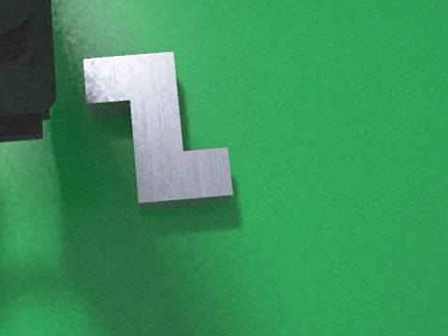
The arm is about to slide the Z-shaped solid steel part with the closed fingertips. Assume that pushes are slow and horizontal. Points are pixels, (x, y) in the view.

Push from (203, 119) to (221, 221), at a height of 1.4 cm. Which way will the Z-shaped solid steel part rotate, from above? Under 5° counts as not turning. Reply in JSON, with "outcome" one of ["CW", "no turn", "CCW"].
{"outcome": "CW"}
